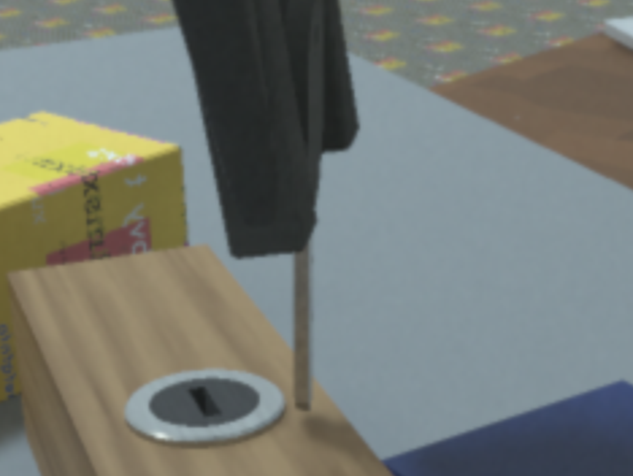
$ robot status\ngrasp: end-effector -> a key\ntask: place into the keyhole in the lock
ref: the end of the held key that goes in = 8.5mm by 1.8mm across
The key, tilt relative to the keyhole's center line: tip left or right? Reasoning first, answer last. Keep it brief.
Tip at (304, 405)
50 mm back along its center line: (303, 27)
If it were straight, that would be at (287, 16)
The difference has a component of 13.7 px right
At about 8.76 px/mm, that's 13.7 / 8.76 = 1.6 mm
Its tail end leans asin(1.6 / 50) = 2° that way, so its tip points left
Answer: left
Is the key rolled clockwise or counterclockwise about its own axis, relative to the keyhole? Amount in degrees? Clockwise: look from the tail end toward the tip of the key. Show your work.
Across its tip, its midline runs from (296, 404) to (311, 405)
Matched to the keyhole, that would run from (297, 406) to (310, 404)
So it's rolled about 22° clockwise
Answer: 22 deg clockwise
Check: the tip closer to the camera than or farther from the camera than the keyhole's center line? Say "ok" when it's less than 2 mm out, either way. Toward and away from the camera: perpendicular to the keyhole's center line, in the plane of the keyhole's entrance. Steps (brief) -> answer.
Tip at (304, 405), keyhole at (204, 401)
Gap along the axis ≈ 0.3 mm
Pushed straight in, it lands at (304, 407)
Its miss has a component of 11.1 px closer to the camera
Scale that way ≈ 3.38 px/mm
Offset = 11.1 / 3.38 = 3.3 mm
Answer: closer
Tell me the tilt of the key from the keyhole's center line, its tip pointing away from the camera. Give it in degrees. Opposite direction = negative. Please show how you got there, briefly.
If it were straight, the key would be seen about 64° from end-on
It's seen about 59° from end-on
Its tail end leans 64 - 59 = 5° closer to the camera, so its tip points farther from the camera
Answer: 5
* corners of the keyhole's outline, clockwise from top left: (187, 389), (204, 386), (222, 414), (204, 417)
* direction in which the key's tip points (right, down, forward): [0.00, 0.87, 0.50]
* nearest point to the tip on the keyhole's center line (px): (204, 399)
